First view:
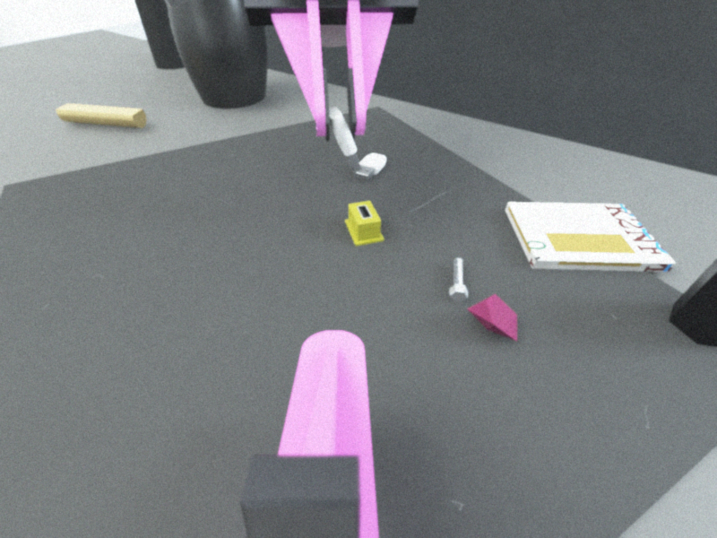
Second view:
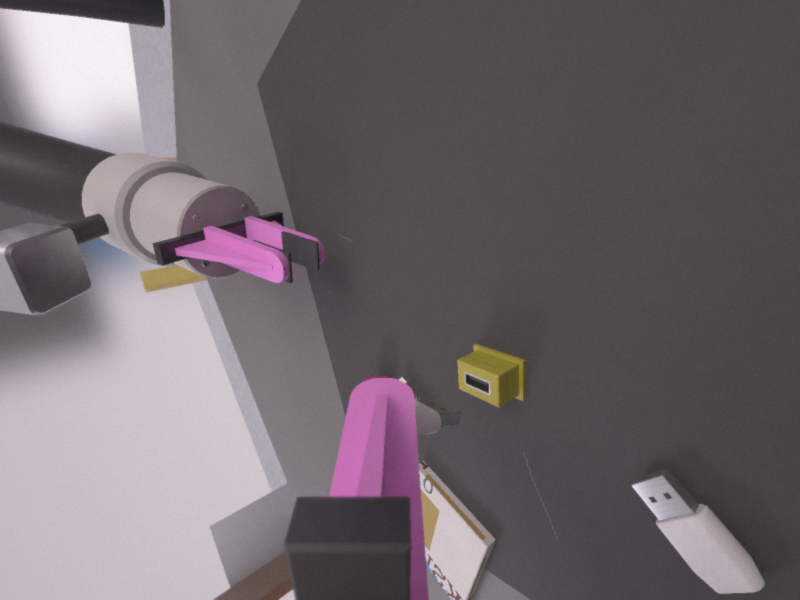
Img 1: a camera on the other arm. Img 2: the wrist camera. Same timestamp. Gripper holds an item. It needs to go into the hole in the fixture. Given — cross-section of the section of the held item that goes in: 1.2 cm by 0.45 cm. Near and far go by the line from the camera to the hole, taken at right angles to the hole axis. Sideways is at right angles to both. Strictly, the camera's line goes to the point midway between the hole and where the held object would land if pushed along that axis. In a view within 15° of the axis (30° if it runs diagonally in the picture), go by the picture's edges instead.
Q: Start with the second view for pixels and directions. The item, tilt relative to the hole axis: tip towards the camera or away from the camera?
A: Away

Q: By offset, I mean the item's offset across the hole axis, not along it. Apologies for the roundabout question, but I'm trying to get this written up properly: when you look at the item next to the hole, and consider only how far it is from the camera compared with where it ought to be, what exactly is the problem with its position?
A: It's too close to the camera

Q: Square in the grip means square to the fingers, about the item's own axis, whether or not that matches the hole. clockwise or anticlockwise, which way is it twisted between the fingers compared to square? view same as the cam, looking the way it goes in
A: anticlockwise

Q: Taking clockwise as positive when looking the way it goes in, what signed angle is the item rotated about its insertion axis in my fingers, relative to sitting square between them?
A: -10.8°
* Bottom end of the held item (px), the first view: (355, 166)
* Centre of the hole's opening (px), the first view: (364, 211)
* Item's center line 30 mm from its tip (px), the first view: (335, 117)
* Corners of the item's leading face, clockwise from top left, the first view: (349, 163), (356, 160), (362, 169), (354, 173)
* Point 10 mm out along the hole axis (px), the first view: (364, 197)
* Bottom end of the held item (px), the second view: (447, 411)
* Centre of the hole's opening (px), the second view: (477, 383)
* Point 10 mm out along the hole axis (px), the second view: (460, 392)
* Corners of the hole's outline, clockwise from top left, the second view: (465, 373), (488, 383), (489, 393), (465, 383)
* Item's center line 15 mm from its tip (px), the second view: (416, 415)
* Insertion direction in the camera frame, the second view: [0.78, -0.25, 0.58]
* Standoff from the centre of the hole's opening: 25.3 mm
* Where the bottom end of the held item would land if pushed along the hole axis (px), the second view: (494, 383)
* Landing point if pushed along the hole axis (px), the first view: (355, 204)
